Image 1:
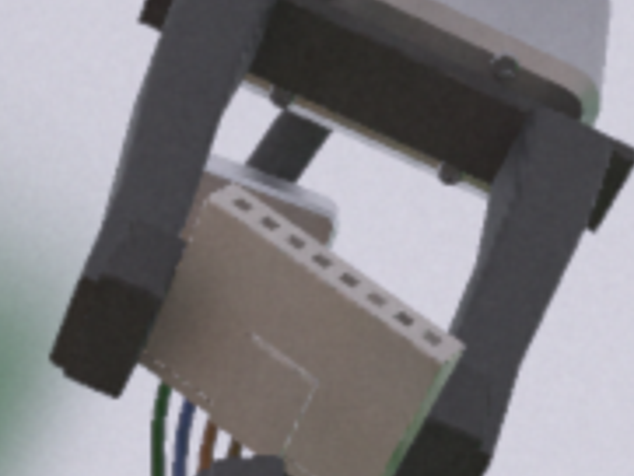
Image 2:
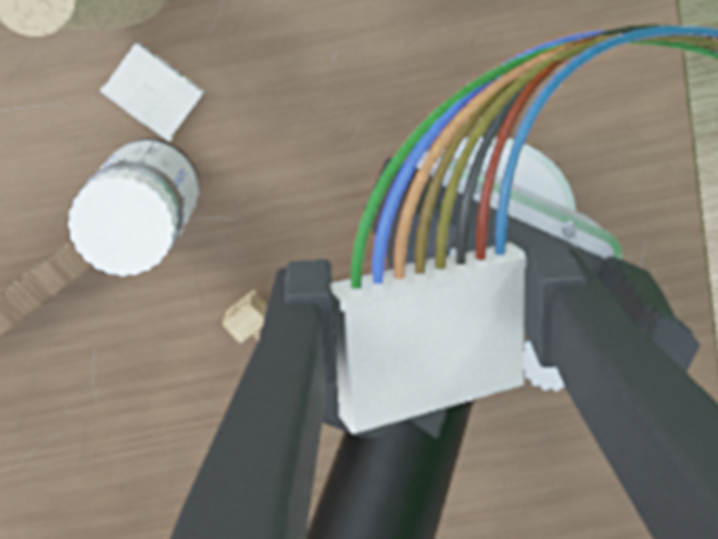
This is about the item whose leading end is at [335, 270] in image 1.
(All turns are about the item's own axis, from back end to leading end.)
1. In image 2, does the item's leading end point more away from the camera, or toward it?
away
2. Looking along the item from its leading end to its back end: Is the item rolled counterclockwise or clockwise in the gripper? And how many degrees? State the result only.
21 deg clockwise
